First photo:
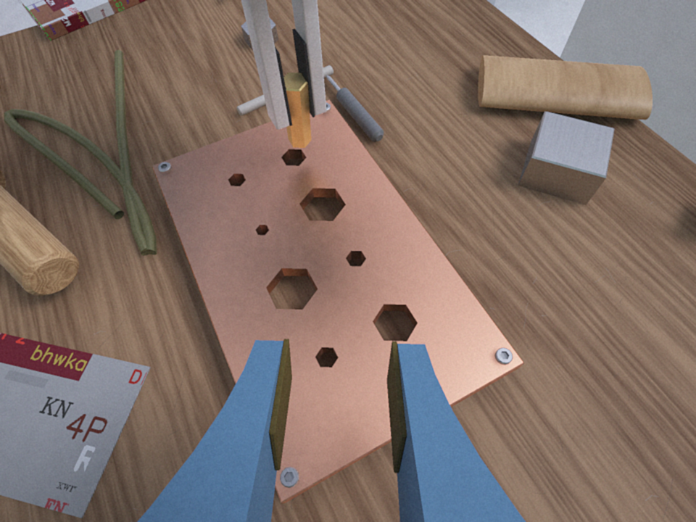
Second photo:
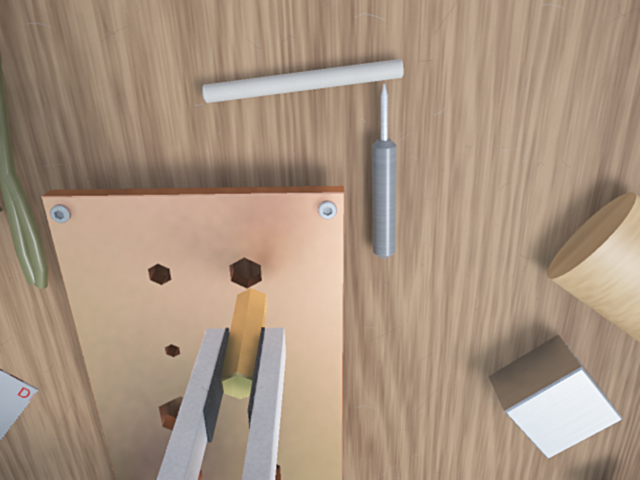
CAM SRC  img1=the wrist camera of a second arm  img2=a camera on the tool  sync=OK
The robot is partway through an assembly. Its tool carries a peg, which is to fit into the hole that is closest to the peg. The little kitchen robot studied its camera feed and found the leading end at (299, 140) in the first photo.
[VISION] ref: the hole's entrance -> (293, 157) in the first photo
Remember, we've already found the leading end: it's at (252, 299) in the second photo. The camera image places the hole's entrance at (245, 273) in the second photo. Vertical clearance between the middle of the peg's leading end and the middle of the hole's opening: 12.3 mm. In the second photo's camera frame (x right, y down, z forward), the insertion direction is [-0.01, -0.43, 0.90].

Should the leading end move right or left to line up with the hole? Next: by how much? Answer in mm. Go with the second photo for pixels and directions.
left, 4.2 mm
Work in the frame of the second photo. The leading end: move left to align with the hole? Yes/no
yes
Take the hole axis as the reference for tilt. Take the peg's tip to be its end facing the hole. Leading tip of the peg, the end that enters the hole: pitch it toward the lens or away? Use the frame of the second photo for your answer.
Away
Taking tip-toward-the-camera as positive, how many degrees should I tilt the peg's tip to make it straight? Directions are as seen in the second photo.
-8 degrees
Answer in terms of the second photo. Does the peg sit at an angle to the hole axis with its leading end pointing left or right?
left
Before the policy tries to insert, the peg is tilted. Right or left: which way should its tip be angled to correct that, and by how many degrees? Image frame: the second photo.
Right, 2 degrees
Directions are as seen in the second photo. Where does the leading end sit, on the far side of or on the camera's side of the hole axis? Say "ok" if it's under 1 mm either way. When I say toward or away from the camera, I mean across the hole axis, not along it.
far side
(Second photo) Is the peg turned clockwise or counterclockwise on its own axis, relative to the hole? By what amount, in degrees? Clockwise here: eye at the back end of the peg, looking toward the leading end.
0°
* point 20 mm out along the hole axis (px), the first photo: (287, 126)
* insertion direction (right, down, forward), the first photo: [0.03, 0.50, 0.87]
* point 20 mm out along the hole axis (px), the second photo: (237, 305)
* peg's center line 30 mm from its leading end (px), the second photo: (241, 370)
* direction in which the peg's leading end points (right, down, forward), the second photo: [-0.01, -0.55, 0.83]
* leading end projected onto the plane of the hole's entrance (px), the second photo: (256, 280)
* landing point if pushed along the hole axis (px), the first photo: (302, 158)
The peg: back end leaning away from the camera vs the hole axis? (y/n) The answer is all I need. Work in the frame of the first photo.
no
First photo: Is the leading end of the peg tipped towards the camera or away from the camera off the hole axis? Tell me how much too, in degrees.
away, 8°
